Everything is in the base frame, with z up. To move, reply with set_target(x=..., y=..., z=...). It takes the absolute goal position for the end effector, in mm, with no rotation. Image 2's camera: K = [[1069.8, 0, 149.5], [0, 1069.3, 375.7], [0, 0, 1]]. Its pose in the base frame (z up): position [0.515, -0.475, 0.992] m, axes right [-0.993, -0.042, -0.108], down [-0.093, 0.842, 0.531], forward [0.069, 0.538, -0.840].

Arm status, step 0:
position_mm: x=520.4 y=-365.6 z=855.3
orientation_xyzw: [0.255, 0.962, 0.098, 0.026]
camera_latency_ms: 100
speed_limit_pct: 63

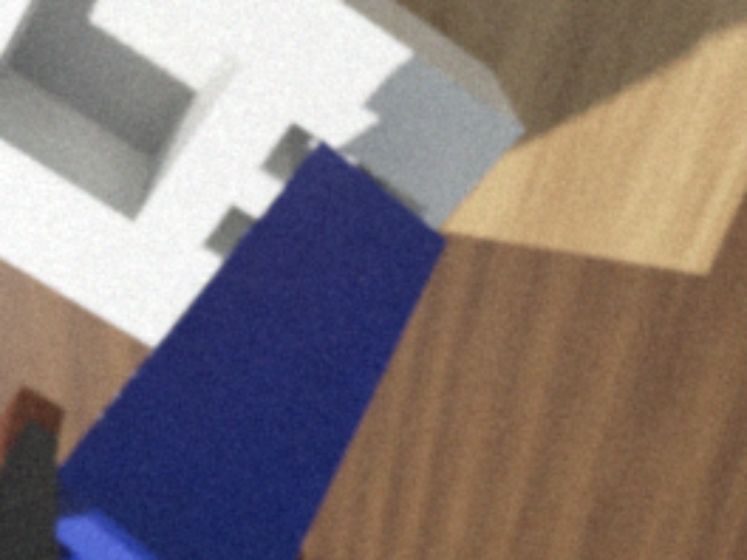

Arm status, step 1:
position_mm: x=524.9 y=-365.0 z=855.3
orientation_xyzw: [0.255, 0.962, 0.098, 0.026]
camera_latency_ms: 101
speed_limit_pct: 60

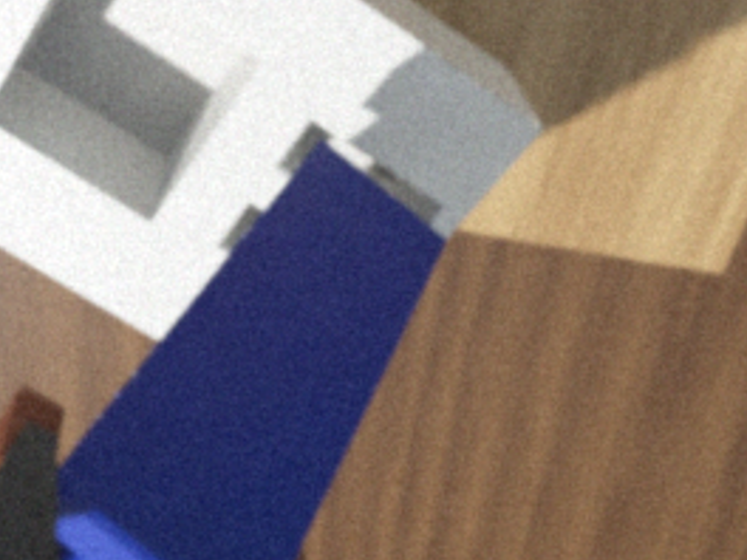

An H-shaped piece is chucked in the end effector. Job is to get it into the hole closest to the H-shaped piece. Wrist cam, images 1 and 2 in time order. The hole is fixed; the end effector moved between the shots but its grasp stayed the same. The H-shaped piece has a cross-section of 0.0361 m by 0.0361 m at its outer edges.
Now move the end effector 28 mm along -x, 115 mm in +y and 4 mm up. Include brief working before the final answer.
Now at x=524.9 y=-365.0 z=855.3
Move by x=-28.0 y=115.0 z=4.0
x: 524.9 - 28.0 = 496.9
y: -365.0 + 115.0 = -250.0
z: 855.3 + 4.0 = 859.3
=> set_target(x=496.9, y=-250.0, z=859.3)
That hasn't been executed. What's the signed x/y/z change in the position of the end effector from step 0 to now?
x=4.5 y=0.6 z=0.0
